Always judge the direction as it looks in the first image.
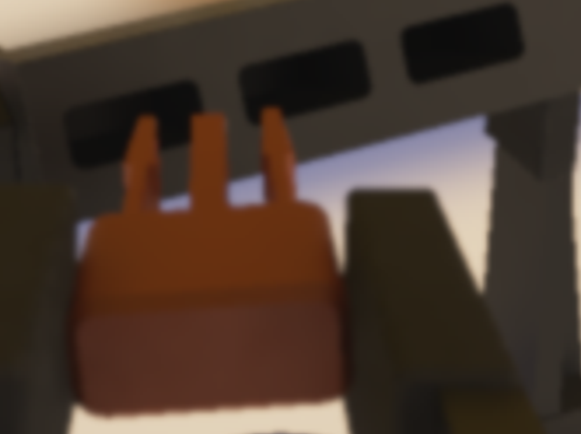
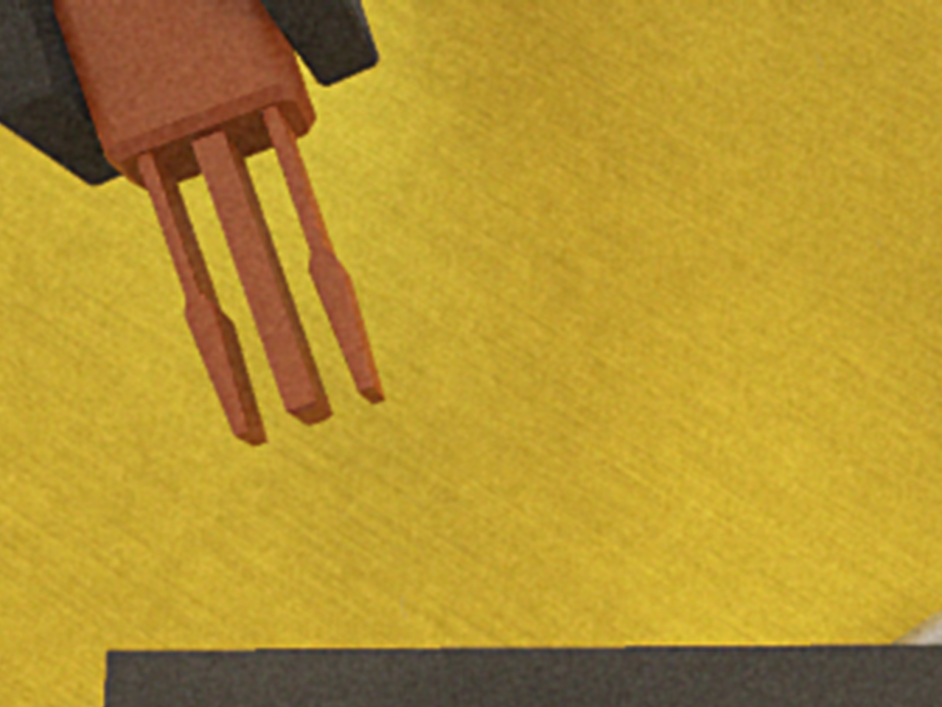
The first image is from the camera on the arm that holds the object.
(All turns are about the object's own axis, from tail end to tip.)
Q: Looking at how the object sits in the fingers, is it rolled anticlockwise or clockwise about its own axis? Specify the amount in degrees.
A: 5 degrees anticlockwise
